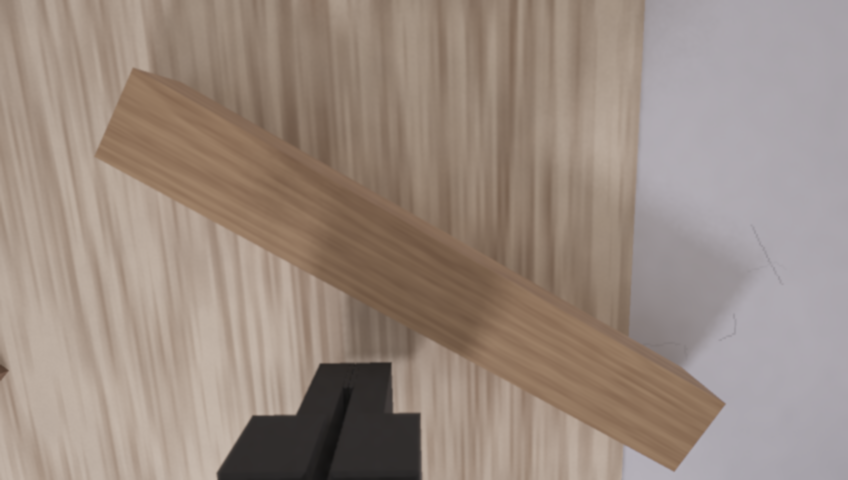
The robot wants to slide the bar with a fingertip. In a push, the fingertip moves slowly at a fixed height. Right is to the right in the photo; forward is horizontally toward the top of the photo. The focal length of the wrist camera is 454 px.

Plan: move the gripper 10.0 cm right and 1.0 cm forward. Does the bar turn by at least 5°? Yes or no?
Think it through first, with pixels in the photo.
The push goes from (357, 389) to (628, 366).
In the photo, it goes mostly right.
The center of mass is at (425, 275).
The push's line passes below the center of mass.
Pushing right, below the center of mass, turns it counterclockwise.
Answer: Yes
